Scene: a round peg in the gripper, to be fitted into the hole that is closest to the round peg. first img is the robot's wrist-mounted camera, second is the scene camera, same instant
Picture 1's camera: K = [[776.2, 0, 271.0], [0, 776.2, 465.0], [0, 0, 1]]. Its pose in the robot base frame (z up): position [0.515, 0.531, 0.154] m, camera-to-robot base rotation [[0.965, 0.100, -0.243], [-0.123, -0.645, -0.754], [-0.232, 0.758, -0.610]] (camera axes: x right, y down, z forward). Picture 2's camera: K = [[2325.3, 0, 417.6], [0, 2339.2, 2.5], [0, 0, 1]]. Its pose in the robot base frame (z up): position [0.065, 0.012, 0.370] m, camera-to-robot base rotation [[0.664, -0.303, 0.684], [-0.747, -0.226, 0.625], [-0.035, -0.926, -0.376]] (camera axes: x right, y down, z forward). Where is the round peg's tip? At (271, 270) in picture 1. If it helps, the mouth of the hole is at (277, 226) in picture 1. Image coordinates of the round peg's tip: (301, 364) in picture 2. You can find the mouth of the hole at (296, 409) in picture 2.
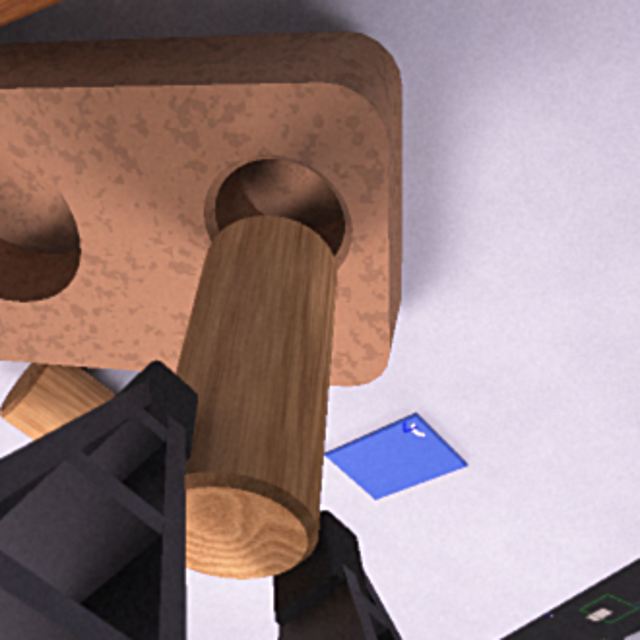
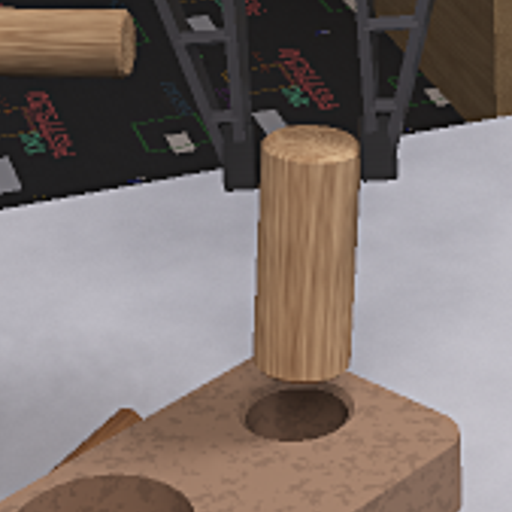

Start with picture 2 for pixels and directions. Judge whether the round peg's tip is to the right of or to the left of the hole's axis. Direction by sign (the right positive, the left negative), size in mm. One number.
+2

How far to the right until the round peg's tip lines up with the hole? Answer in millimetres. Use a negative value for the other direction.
-2

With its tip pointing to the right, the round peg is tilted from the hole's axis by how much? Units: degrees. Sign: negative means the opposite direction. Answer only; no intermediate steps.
-6

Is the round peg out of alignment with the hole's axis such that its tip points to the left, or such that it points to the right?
Left

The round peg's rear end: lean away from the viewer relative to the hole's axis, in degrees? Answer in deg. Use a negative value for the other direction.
+5

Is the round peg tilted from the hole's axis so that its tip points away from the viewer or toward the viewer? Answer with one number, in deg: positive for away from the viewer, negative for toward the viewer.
-5
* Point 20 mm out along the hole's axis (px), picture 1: (255, 281)
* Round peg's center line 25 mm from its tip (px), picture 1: (258, 349)
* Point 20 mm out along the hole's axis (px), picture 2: (292, 349)
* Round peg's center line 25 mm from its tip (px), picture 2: (305, 284)
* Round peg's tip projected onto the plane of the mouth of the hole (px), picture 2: (304, 407)
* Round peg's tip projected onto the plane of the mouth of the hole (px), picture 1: (286, 231)

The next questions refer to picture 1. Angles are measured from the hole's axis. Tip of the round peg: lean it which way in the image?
Right

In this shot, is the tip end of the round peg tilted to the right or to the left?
It's tilted to the left.

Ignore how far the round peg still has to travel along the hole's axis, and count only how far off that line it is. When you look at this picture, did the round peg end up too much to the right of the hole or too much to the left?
right
